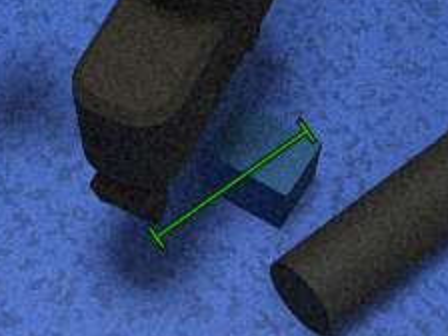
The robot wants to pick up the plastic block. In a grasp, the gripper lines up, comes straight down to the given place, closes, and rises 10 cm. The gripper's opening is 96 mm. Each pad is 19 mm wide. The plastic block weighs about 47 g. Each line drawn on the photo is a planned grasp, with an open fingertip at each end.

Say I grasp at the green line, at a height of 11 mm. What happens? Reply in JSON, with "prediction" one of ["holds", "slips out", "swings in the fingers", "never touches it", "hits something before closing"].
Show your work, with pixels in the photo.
Open fingertips: (156, 237) and (306, 131)
Way in: clear.
The fingers overlap it by 22 mm from their tips.
Width at the pads: 37 mm
Once gripped, the pads press on it head-on.
Weight: about 47 g
Center of mass: (260, 165), 4 mm horizontally from the middle of where it's gripped
The pads can hold that.
Answer: {"prediction": "holds"}
